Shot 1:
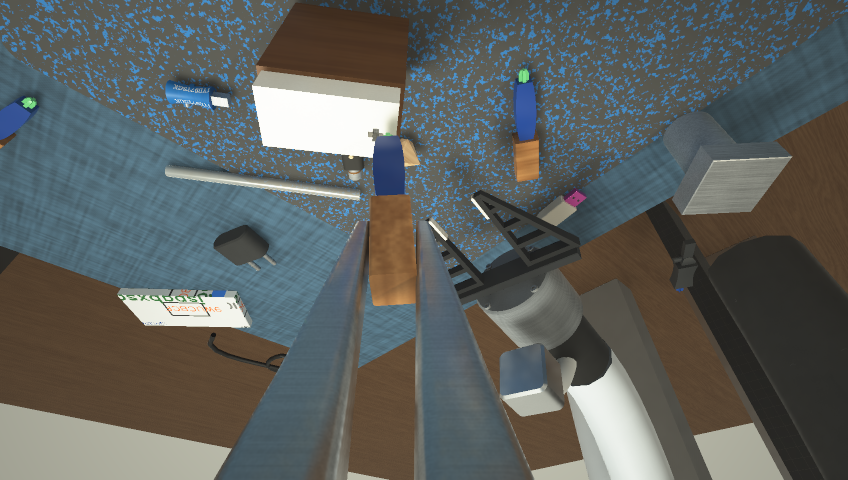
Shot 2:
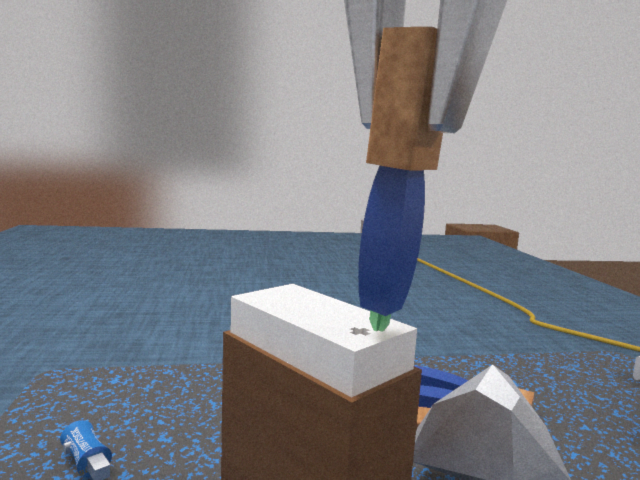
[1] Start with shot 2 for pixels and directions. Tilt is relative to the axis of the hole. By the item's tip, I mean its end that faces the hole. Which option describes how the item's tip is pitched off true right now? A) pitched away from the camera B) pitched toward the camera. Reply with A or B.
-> A

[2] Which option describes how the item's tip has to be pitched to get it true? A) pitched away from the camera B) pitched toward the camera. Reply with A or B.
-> B

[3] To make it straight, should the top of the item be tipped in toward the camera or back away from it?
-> It should be tipped 3 degrees back away from the camera.

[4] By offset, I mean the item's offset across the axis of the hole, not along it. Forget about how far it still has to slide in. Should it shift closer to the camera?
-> No

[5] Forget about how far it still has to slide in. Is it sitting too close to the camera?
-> Yes

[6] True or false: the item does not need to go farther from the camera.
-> False

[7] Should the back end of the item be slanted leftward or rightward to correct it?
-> It should be slanted leftward.

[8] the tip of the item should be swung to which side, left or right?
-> right

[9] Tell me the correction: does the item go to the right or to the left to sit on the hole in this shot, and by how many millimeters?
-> To the left, 5.1 millimeters

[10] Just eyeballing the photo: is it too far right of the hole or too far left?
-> It's too far right.

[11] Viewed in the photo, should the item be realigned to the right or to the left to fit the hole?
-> Left

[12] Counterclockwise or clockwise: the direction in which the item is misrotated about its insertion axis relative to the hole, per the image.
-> counterclockwise
